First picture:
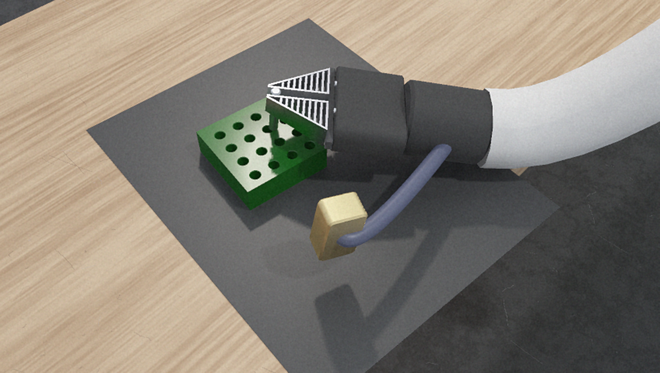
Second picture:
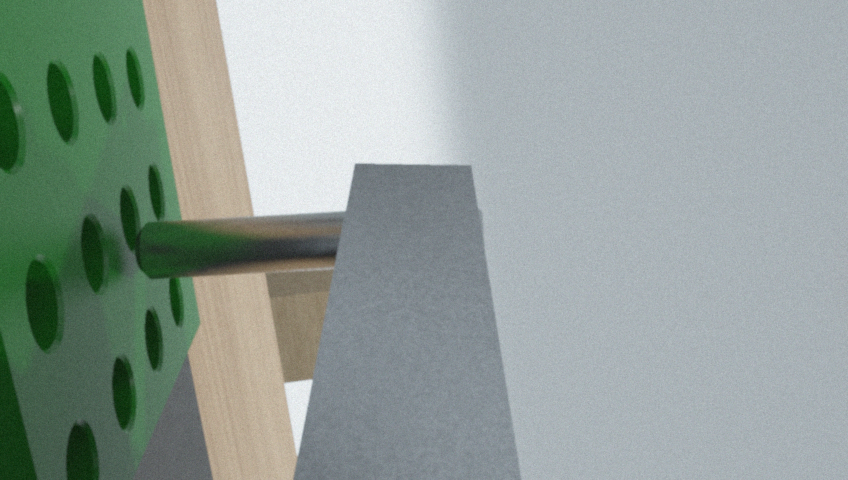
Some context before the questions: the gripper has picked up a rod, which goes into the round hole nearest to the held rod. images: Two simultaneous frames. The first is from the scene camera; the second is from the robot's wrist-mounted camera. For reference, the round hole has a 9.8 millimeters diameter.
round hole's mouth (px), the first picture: [267, 129]
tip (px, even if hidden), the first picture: [273, 127]
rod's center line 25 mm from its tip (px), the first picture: [274, 110]
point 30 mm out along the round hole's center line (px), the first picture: [265, 105]
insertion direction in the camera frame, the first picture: [-0.02, 0.62, 0.78]
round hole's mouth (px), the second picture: [130, 219]
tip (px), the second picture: [142, 251]
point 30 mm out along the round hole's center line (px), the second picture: [327, 196]
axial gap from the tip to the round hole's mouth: 2 mm
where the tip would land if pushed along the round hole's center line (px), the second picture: [131, 252]
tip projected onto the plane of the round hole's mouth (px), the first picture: [273, 129]
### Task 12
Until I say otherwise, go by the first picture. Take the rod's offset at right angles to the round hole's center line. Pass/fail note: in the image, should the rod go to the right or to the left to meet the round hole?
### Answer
To the left
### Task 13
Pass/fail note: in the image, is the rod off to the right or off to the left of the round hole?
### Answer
Off to the right
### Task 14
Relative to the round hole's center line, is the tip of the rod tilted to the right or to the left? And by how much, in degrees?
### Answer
5 deg left
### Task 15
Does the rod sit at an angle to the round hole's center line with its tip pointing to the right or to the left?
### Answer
left
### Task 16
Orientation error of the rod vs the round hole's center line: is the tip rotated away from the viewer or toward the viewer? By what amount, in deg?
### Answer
5 deg away
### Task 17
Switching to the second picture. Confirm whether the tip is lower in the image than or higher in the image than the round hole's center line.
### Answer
lower
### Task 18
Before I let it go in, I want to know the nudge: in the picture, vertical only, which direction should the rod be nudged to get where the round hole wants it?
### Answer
Up
